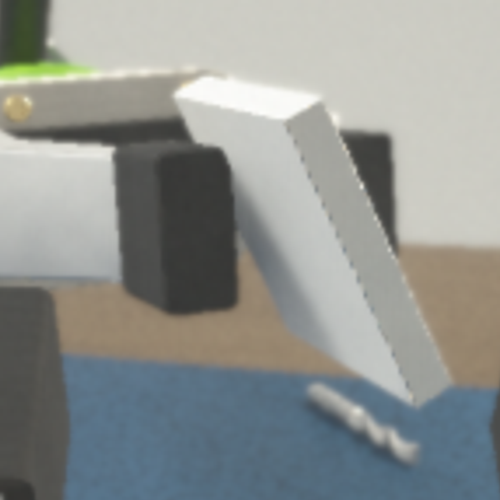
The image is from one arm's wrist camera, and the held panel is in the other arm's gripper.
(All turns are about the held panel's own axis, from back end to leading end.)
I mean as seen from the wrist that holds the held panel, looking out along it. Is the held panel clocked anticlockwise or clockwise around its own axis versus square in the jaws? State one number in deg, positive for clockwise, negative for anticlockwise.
24
